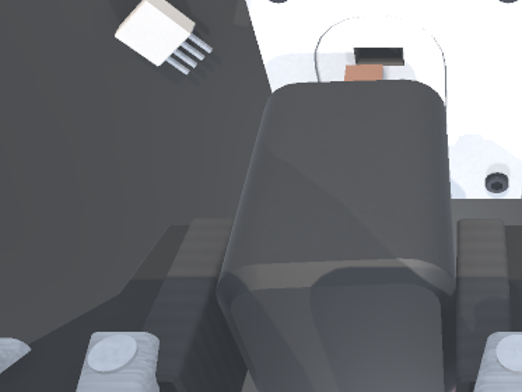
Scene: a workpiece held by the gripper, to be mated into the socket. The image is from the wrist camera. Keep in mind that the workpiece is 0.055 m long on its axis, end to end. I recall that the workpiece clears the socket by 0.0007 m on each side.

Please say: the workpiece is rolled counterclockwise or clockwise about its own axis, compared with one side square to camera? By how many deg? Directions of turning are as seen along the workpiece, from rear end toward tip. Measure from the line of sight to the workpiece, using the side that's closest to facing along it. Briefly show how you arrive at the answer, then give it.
Across its tip, its midline runs from (351, 98) to (386, 97)
Square to the camera, that would run from (351, 96) to (386, 100)
So it's rolled about 10° counterclockwise
Final answer: Counterclockwise, 10°

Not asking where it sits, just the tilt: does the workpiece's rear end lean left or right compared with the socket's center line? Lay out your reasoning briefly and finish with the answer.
Tip at (368, 98)
50 mm back along its center line: (350, 324)
If it were straight, that would be at (335, 343)
The difference has a component of 12.6 px right
At about 7.81 px/mm, that's 12.6 / 7.81 = 1.6 mm
Its rear end leans asin(1.6 / 50) = 2° that way, so its tip points left
Final answer: Right

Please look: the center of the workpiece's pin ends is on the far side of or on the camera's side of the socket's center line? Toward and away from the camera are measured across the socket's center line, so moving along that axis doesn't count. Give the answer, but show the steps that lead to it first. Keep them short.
Tip at (368, 98), socket at (382, 86)
Gap along the axis ≈ 0.9 mm
Pushed straight in, it lands at (369, 95)
Its miss has a component of 10.4 px away from the camera
Scale that way ≈ 4.39 px/mm
Offset = 10.4 / 4.39 = 2.4 mm
Final answer: Far side

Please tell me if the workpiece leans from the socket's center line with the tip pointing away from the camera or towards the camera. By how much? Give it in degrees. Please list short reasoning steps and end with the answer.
Tip at (368, 98)
50 mm back along its center line: (350, 324)
If it were straight, that would be at (335, 343)
The difference has a component of 18.7 px towards the camera
At about 3.86 px/mm, that's 18.7 / 3.86 = 4.8 mm
Its rear end leans asin(4.8 / 50) = 6° that way, so its tip points away from the camera
Final answer: Away, 6°

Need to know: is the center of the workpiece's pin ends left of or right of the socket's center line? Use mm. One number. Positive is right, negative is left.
-2.2

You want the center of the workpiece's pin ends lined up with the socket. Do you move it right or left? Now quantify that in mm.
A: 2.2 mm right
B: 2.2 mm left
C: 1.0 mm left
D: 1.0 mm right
A
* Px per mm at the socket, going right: 5.7
